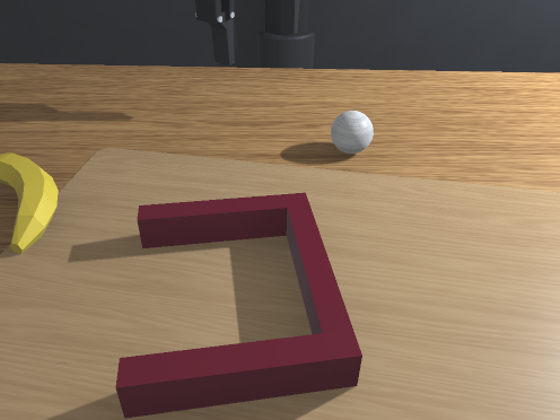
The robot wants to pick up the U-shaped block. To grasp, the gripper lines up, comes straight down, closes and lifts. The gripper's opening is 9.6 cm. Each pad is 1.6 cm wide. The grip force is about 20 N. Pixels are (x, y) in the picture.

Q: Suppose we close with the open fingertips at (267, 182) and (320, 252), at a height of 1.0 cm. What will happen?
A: A finger hits the U-shaped block on the way in.
